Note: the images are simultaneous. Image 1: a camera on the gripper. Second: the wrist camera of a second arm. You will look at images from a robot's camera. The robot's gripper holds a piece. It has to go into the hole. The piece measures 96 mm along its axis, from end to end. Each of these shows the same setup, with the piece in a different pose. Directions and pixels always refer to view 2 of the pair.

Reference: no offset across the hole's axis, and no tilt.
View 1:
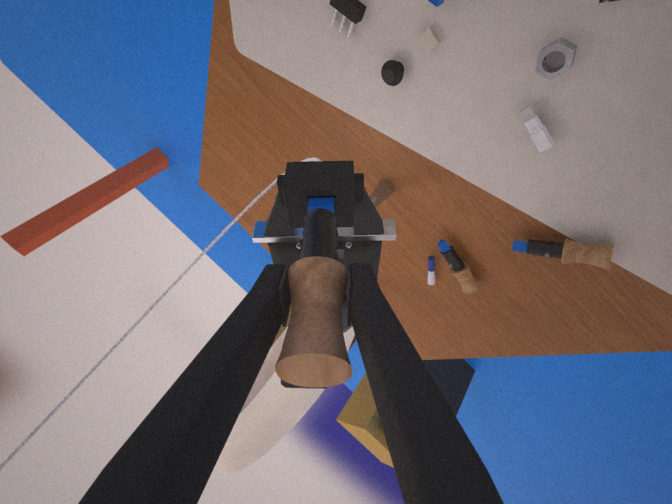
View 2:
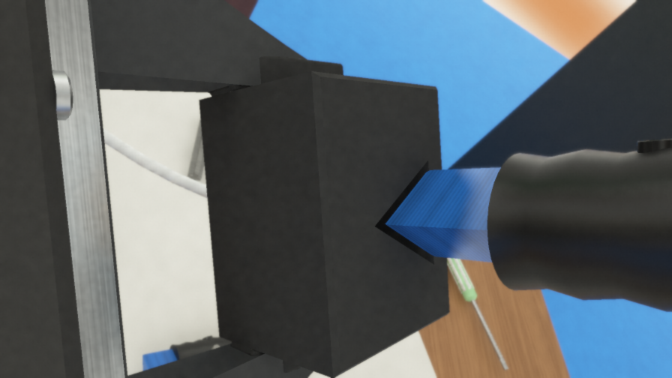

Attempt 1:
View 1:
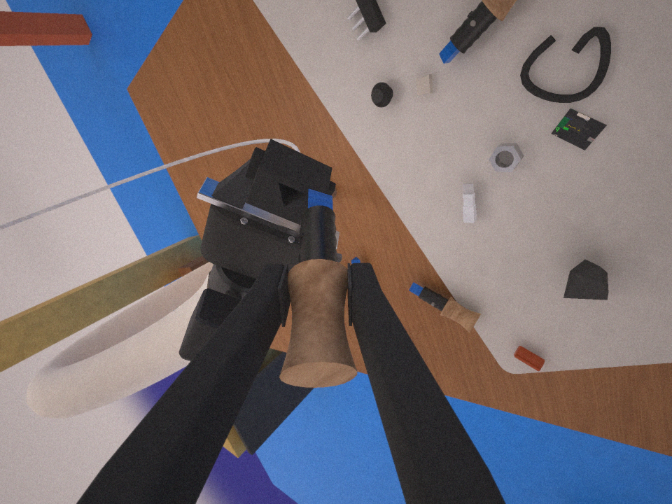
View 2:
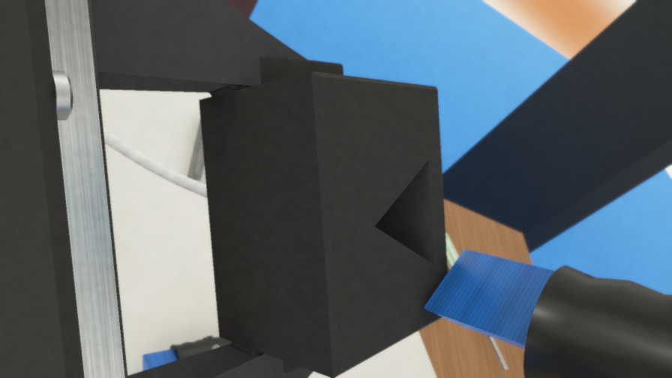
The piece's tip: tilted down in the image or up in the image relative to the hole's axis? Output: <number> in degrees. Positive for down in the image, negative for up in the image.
-8

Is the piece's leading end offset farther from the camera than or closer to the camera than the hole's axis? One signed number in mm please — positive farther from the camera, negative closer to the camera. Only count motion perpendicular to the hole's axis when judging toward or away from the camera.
11

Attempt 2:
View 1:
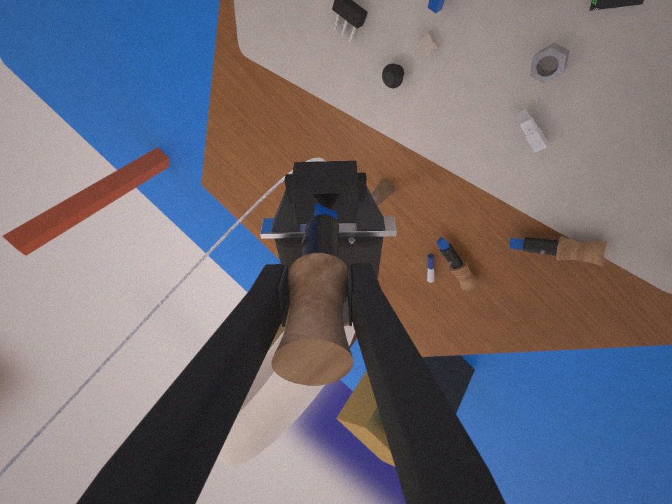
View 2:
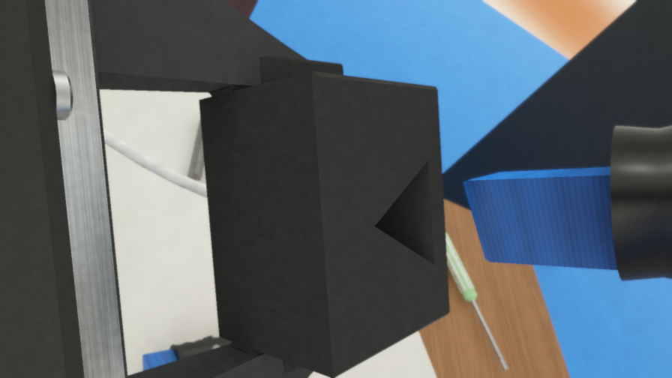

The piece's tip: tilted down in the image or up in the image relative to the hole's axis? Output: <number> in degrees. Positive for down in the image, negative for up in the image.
1

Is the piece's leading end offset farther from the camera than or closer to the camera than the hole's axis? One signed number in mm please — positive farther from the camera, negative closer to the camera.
0

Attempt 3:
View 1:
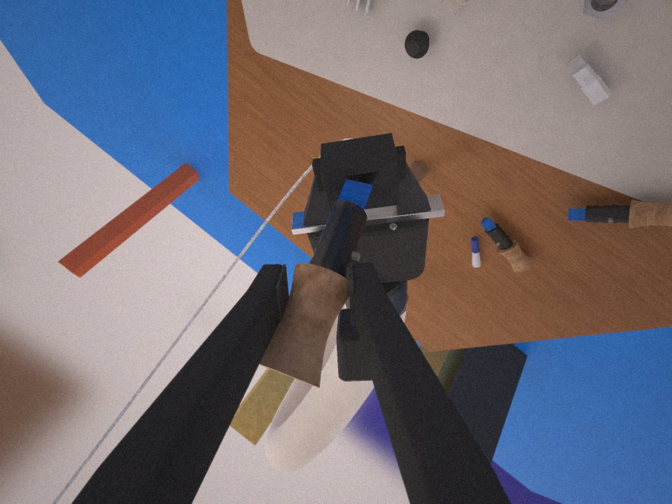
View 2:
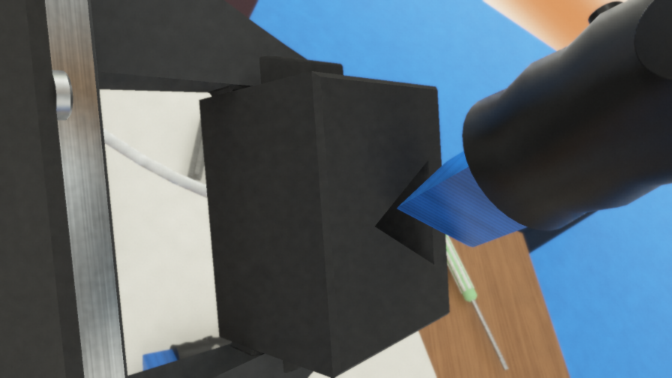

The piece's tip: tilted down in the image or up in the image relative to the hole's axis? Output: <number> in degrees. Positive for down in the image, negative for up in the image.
20

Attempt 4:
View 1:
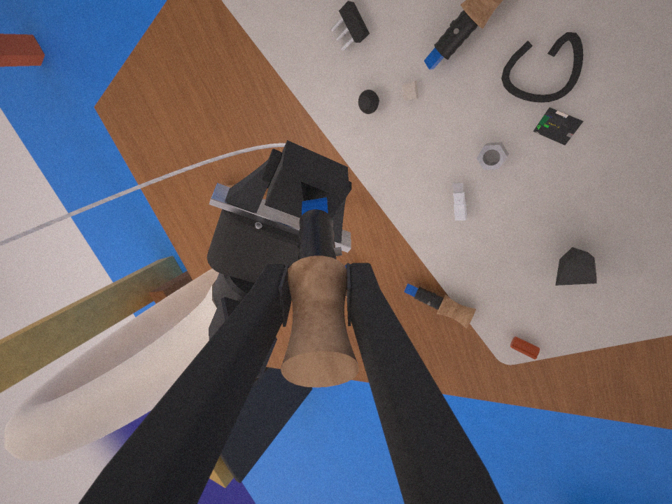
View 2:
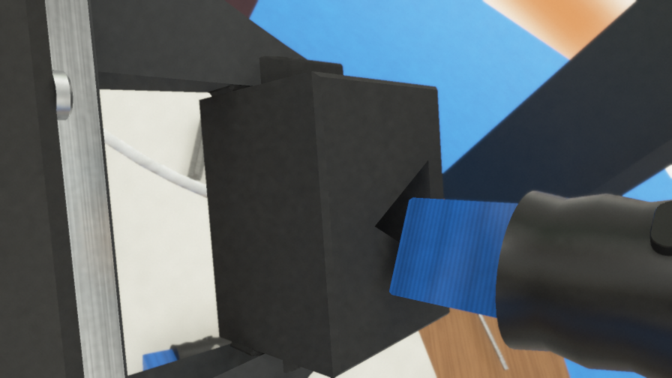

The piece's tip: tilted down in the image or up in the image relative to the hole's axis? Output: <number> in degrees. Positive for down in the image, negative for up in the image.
-2

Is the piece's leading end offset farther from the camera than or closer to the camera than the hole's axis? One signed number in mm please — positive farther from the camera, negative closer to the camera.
-3

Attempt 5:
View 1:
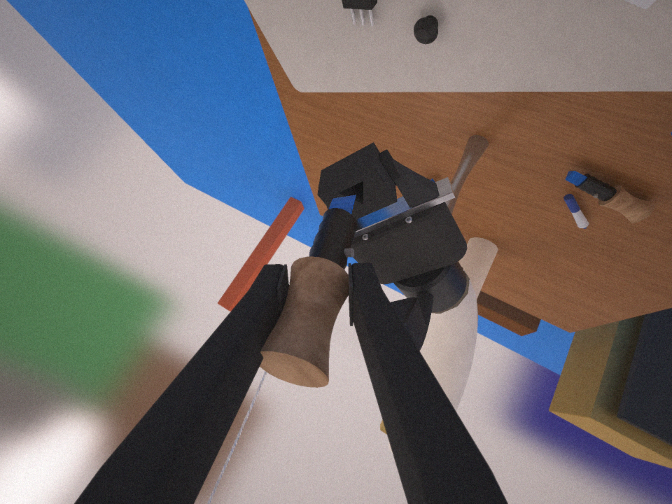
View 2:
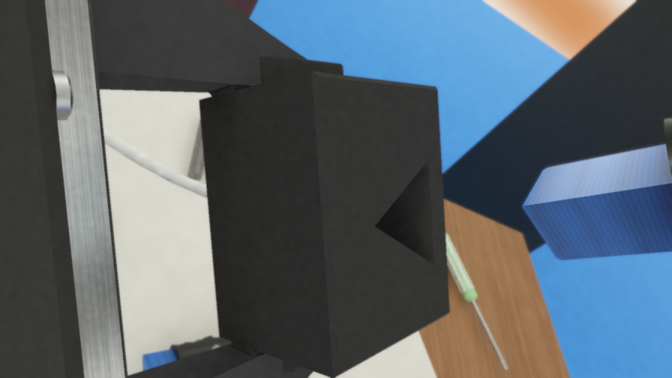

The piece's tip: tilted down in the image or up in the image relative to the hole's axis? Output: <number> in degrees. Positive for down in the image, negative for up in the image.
10

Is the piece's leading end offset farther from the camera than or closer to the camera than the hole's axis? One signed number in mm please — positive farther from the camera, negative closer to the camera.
8
